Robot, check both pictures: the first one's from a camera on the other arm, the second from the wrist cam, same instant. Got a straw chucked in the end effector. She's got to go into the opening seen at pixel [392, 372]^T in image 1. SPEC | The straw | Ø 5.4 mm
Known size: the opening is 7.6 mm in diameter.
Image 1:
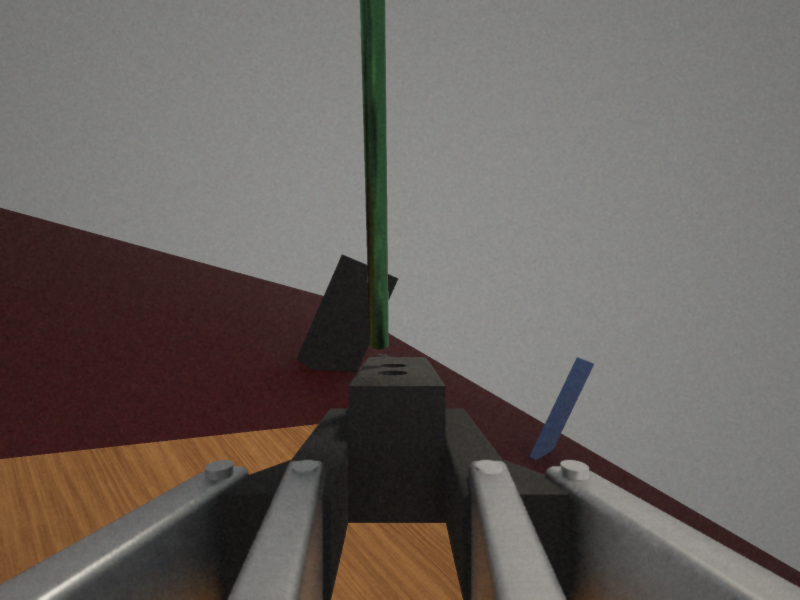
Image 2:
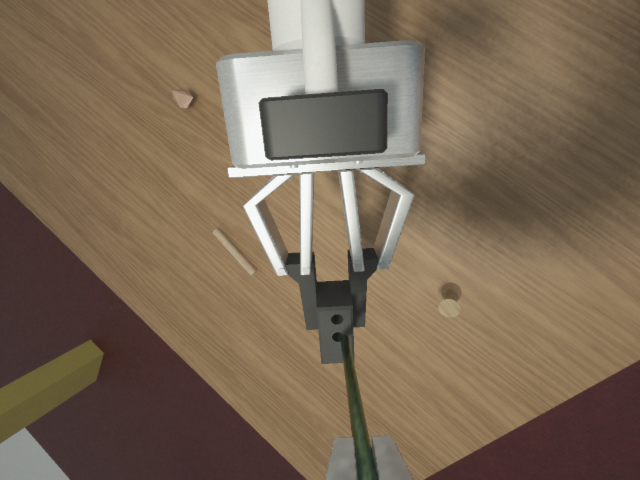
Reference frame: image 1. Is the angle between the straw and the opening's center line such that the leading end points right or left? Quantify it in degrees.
1° right
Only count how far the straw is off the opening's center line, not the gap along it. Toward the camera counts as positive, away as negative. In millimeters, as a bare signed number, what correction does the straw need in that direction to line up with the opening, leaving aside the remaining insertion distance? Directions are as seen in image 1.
11
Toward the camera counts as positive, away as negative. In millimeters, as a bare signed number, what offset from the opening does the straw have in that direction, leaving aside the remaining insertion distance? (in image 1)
-11
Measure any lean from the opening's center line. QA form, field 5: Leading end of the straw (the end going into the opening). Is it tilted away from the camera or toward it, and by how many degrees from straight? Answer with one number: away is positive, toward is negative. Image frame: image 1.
22°
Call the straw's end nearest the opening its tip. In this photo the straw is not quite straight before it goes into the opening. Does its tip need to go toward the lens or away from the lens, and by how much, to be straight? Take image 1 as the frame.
Toward the lens, 22°
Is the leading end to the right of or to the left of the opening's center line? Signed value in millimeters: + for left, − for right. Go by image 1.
4
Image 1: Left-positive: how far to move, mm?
-4 mm
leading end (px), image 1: (379, 344)
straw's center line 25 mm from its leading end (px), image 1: (377, 257)
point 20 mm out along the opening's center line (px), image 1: (392, 293)
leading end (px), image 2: (344, 339)
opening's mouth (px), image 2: (337, 319)
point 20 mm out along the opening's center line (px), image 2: (338, 342)
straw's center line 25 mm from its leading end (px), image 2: (347, 355)
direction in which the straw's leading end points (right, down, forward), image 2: [0.02, -0.02, 1.00]
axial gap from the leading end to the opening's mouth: 6 mm
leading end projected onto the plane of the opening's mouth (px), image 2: (344, 332)
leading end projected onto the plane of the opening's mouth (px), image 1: (379, 367)
